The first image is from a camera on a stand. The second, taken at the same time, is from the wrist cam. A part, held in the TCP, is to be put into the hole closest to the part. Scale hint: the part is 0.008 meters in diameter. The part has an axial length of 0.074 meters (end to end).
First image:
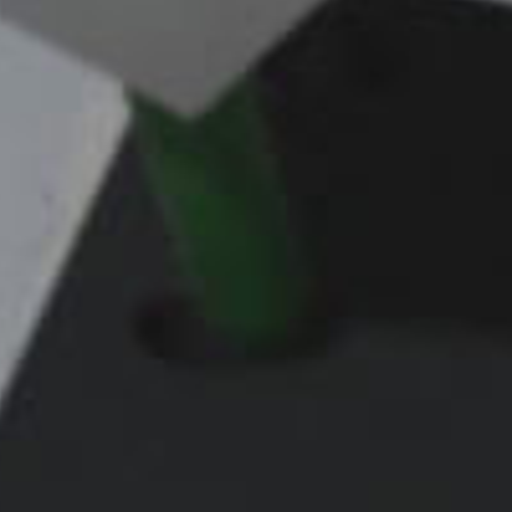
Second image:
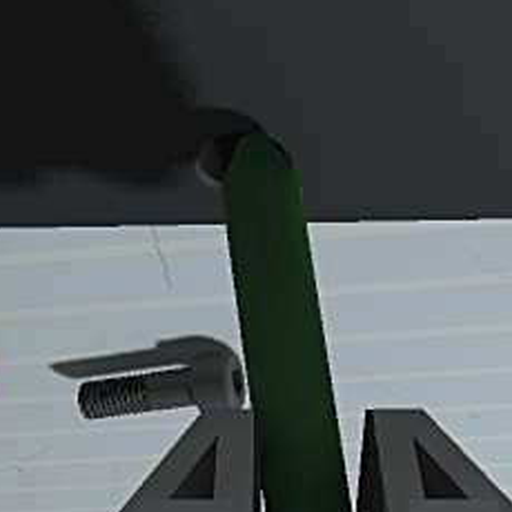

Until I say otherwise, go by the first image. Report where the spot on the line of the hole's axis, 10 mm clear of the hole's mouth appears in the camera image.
x=220, y=208
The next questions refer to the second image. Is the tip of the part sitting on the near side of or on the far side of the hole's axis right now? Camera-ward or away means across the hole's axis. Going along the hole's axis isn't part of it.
near side
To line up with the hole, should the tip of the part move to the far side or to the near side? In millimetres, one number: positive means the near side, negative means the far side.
-5.0
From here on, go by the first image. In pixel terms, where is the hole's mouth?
x=206, y=325
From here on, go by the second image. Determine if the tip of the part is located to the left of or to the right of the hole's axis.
right
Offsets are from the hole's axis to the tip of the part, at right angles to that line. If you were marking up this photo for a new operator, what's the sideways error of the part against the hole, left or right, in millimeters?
Right, 1.0 mm
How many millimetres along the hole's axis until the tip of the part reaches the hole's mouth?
0.6 mm
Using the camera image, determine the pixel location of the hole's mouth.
x=242, y=165
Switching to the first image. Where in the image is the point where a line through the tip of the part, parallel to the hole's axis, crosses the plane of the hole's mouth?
x=271, y=352
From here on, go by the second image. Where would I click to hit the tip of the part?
x=253, y=138
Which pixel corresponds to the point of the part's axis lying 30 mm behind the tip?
x=297, y=433
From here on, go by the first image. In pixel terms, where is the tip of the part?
x=272, y=345
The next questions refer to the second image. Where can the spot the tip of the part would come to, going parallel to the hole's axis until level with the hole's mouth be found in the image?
x=253, y=134
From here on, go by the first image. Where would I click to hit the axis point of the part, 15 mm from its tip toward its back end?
x=216, y=179
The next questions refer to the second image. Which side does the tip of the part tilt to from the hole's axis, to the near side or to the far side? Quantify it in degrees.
near side, 19 deg
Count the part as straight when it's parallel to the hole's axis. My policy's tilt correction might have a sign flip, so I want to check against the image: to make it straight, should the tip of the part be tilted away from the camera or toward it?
The tip should be tilted away from the camera.
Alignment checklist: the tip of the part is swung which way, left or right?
left
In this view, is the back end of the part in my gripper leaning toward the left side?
No
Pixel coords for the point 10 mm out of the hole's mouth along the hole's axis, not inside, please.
x=241, y=242
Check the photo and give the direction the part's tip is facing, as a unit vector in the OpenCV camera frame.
[-0.14, -0.96, 0.24]
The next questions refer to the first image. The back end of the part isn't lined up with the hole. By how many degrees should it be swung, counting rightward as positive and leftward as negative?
+20°
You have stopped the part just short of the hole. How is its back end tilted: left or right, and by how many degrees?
Left, 20°
